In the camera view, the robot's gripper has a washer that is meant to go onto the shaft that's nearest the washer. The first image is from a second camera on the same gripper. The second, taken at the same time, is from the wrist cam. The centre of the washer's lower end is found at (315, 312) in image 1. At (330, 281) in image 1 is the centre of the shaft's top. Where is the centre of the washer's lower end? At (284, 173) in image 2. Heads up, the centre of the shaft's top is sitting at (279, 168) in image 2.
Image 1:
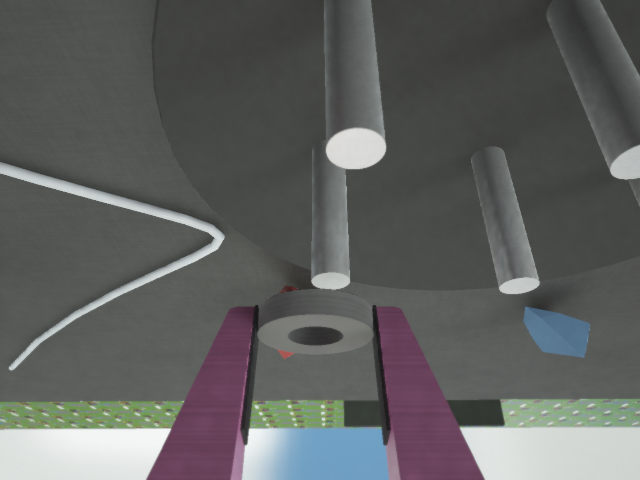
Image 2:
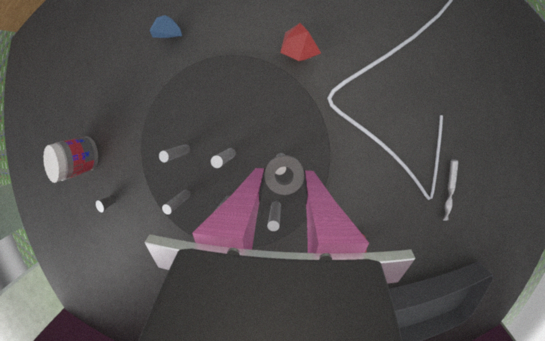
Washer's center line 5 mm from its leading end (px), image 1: (315, 331)
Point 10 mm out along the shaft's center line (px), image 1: (331, 318)
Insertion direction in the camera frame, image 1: [0.00, -0.86, 0.51]
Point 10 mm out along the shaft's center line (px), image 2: (279, 171)
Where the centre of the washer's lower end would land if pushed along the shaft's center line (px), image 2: (284, 170)
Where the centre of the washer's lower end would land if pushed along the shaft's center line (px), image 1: (315, 278)

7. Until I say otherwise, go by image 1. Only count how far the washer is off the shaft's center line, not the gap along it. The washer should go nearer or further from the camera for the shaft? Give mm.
Further, 1.8 mm.

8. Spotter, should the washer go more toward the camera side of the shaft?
No

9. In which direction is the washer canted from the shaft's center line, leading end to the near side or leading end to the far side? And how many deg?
0°

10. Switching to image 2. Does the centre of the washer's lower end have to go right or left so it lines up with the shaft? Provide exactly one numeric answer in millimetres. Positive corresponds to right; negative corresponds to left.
-3.9

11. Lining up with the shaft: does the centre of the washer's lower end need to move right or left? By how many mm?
3.9 mm left
